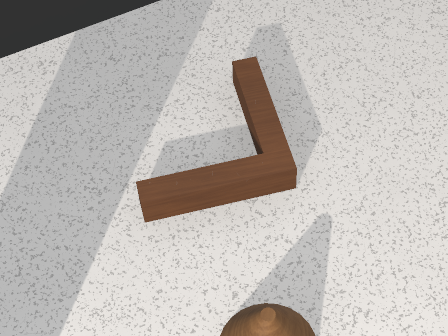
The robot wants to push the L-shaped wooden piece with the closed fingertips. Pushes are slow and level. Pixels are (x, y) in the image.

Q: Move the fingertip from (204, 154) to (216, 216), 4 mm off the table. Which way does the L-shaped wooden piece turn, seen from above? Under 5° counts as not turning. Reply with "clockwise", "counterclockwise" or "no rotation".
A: counterclockwise

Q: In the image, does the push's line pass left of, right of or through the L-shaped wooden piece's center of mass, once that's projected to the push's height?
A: Left of it

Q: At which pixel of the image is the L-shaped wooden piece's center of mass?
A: (237, 151)
